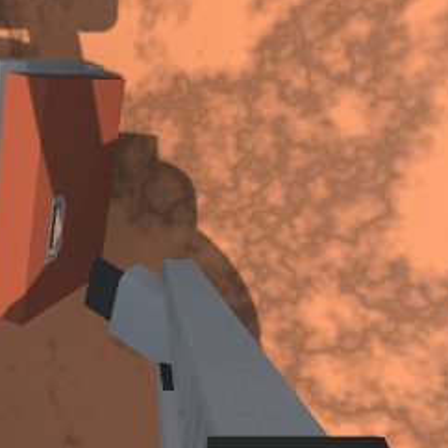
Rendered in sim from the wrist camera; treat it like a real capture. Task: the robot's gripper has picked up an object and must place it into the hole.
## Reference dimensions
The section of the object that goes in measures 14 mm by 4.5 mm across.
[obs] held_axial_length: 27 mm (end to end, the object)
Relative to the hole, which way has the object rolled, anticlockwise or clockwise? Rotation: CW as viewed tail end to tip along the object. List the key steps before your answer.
Across its tip, its midline runs from x=89, y=300 to x=97, y=256
Matched to the hole, that would run from x=84, y=303 to x=102, y=254
So it's rolled about 16° anticlockwise
=> Anticlockwise

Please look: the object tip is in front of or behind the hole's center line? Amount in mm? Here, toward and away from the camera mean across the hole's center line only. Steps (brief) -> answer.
Tip at x=93, y=279, hole at x=56, y=228
Gap along the axis ≈ 12.3 mm
Pushed straight in, it lands at x=49, y=266
Its miss has a component of 3.4 px away from the viewer
Scale that way ≈ 1.73 px/mm
Offset = 3.4 / 1.73 = 2.0 mm
=> Behind, 2.0 mm

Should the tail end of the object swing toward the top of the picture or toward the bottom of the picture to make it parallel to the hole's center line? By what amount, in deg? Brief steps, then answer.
Tip at x=93, y=279
20 mm back along its center line: x=161, y=322
If it were straight, that would be at x=170, y=301
The difference has a component of 22.3 px toward the bottom of the picture
At about 4.39 px/mm, that's 22.3 / 4.39 = 5.1 mm
Its tail end leans asin(5.1 / 20) = 15° that way, so its tip points toward the top of the picture
=> Up, 15°

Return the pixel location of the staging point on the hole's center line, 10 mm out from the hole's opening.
x=92, y=238

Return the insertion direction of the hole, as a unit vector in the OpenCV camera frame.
[-0.89, -0.21, 0.39]

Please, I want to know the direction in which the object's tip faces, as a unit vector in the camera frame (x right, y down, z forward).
[-0.78, -0.44, 0.45]

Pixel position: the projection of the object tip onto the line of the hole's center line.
x=100, y=240

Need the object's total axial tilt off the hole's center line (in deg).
15°
